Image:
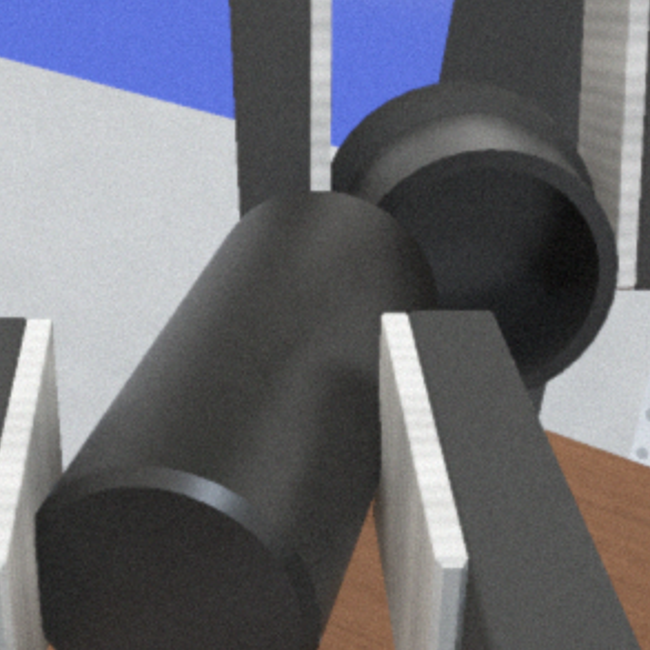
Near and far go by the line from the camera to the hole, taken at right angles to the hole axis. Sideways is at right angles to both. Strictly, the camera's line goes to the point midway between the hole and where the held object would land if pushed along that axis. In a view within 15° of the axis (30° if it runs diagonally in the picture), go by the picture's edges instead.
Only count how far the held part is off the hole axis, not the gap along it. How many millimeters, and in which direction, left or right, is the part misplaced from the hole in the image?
15.0 mm, left
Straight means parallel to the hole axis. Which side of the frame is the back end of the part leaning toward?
Left
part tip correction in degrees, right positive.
-17
